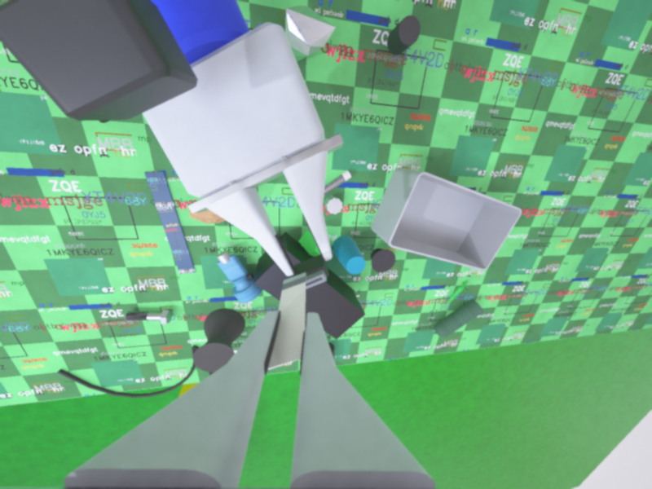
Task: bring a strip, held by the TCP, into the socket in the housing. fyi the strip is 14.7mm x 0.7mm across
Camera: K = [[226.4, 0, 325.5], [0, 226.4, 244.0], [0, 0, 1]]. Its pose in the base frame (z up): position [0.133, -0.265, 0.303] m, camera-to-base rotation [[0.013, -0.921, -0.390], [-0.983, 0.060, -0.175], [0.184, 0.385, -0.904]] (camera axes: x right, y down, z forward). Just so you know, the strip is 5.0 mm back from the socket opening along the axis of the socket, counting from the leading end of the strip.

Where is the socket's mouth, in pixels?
(311, 283)

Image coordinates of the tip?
(294, 276)

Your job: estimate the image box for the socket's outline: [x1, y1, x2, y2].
[299, 277, 322, 288]

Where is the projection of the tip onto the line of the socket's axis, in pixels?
(311, 287)

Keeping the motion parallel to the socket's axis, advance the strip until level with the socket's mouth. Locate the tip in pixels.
(295, 272)

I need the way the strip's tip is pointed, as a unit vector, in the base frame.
[0.04, -0.12, -0.99]

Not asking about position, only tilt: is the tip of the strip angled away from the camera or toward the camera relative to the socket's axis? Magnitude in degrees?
0°

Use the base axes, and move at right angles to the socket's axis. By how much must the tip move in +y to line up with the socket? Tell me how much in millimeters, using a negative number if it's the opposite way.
-10

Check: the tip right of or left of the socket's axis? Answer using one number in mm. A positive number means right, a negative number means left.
-10

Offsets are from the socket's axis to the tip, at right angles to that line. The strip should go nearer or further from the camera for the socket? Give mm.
Further, 8 mm.

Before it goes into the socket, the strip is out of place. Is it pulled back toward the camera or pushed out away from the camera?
Pulled back

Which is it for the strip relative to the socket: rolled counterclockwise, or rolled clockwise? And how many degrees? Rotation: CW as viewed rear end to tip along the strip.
clockwise, 2°

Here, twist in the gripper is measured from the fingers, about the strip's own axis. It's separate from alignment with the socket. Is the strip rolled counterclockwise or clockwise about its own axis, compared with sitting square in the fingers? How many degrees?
counterclockwise, 25°

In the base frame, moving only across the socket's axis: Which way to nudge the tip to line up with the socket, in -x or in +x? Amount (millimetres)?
-x, 8 mm
